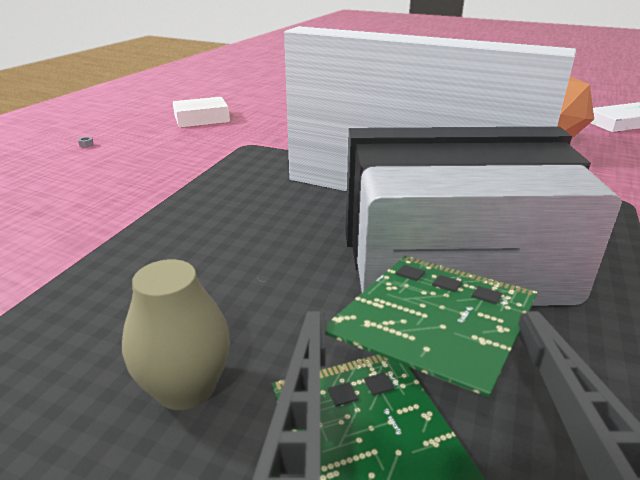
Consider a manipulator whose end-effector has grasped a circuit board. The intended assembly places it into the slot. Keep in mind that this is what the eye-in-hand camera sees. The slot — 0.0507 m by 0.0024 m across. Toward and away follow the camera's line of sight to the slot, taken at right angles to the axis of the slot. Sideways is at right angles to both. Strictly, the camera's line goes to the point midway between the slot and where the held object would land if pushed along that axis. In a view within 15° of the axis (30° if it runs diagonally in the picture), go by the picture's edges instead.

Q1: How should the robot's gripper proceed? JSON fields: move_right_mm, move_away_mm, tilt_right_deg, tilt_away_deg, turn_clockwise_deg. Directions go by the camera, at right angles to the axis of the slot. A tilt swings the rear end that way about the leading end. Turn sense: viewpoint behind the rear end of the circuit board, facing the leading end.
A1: {"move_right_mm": 0.1, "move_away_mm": -0.1, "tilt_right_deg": 24, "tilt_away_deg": 24, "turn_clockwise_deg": 0}

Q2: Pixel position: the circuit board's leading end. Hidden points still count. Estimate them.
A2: [466, 274]

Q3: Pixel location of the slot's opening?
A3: [456, 251]

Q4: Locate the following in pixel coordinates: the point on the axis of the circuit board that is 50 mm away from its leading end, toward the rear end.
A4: [416, 337]

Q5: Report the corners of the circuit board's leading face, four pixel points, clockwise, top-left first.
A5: [406, 255], [535, 291], [534, 295], [405, 259]

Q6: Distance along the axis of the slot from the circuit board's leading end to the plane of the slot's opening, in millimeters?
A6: 15.6 mm

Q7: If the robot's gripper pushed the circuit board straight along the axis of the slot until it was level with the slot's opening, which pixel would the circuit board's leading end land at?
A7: [456, 251]

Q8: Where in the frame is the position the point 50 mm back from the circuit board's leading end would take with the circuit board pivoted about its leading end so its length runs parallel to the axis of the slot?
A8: [512, 374]

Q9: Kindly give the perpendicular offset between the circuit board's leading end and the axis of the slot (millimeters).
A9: 0.1 mm
